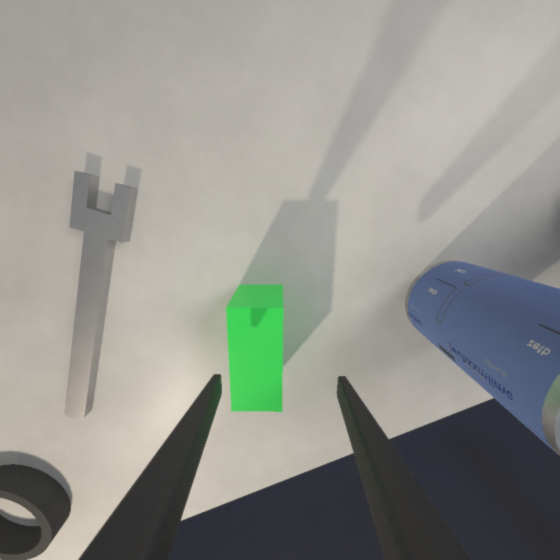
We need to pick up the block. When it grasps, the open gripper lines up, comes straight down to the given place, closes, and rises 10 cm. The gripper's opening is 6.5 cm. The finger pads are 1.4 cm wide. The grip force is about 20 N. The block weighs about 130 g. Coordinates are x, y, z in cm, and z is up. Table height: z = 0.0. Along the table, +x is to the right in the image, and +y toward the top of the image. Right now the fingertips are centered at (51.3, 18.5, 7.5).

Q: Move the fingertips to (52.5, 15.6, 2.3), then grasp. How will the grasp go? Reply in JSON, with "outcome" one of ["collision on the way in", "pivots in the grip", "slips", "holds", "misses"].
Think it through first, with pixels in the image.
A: Open fingertips: (254, 373) and (337, 374)
Their height above the table: 2.3 cm
Way in: a finger hits the block at (249, 391).
Answer: {"outcome": "collision on the way in"}

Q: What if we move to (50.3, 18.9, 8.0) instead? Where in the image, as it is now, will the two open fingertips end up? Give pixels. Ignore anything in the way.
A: (200, 383) and (320, 385)

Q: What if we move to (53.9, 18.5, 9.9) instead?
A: (266, 414) and (402, 416)

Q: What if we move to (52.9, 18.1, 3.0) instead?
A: (257, 348) and (346, 350)

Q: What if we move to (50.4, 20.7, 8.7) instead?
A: (195, 360) and (325, 362)

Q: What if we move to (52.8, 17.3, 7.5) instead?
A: (248, 402) and (361, 403)

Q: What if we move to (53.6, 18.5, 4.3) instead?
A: (265, 352) and (360, 354)

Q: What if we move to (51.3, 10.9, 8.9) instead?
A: (224, 510) and (334, 512)
